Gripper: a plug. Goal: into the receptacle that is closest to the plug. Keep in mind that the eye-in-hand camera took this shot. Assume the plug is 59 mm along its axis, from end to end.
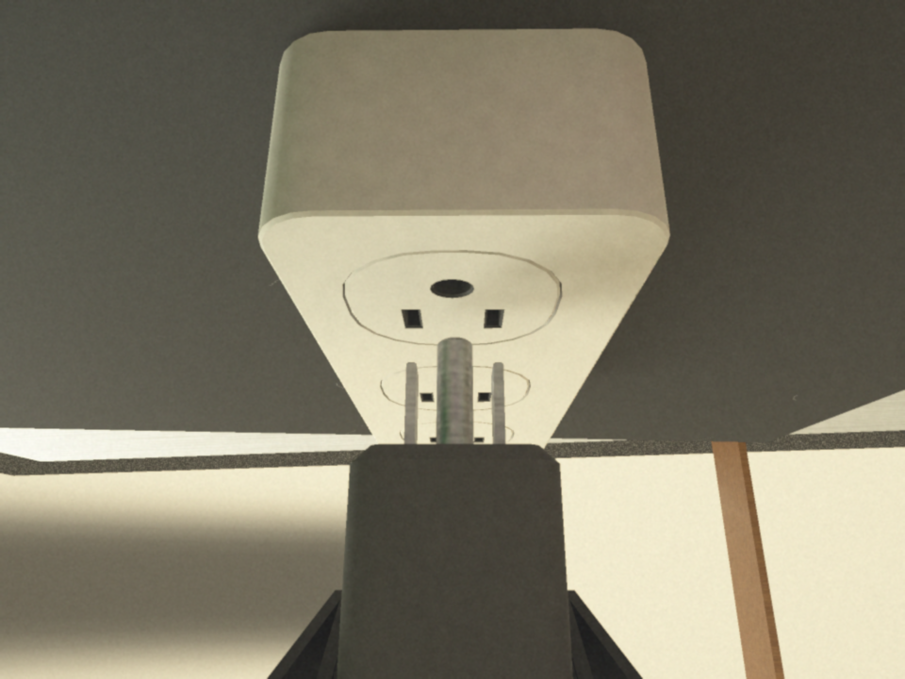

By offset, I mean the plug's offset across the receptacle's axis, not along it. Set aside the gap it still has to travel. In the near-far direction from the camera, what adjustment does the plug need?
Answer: Move it farther from the camera.

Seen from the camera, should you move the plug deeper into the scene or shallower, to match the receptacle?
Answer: Deeper
